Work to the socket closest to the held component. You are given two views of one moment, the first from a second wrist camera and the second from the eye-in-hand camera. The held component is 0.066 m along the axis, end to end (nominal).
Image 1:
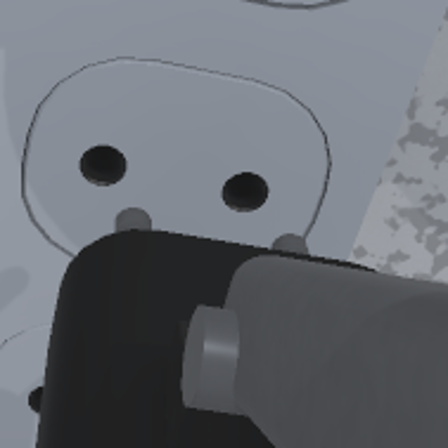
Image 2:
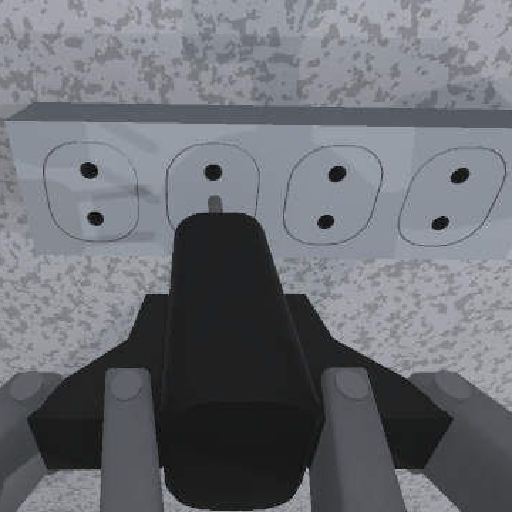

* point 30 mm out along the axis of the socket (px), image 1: [186, 326]
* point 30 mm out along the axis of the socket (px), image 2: [217, 251]
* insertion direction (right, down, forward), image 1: [0.00, -0.47, 0.88]
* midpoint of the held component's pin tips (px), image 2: [213, 226]
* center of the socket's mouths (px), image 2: [211, 197]
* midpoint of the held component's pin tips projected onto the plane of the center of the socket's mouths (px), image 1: [204, 183]
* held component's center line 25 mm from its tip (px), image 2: [219, 280]
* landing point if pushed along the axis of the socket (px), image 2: [211, 207]
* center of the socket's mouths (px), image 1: [174, 179]
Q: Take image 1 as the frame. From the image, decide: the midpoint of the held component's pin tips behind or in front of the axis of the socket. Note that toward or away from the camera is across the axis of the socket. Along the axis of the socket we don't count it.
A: behind
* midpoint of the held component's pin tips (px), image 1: [211, 233]
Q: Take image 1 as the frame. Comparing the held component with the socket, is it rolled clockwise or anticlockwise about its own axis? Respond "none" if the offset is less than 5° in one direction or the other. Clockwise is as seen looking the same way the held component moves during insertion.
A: none
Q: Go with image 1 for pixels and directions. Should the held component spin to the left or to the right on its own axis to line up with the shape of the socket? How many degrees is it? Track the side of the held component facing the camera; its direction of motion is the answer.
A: 1° right
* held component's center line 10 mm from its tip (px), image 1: [217, 283]
